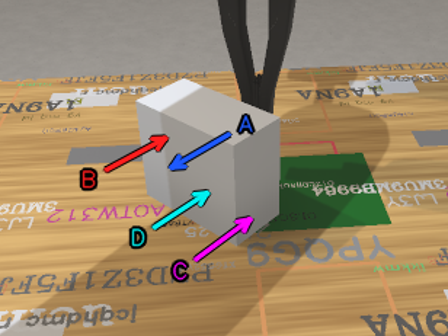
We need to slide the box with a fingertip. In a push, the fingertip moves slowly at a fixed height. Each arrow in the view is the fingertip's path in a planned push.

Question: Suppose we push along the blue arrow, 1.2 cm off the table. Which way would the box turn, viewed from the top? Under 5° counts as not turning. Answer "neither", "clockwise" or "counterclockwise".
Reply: counterclockwise

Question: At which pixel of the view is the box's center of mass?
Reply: (209, 158)

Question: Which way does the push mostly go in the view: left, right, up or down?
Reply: left

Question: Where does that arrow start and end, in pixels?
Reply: From (228, 134) to (172, 167)
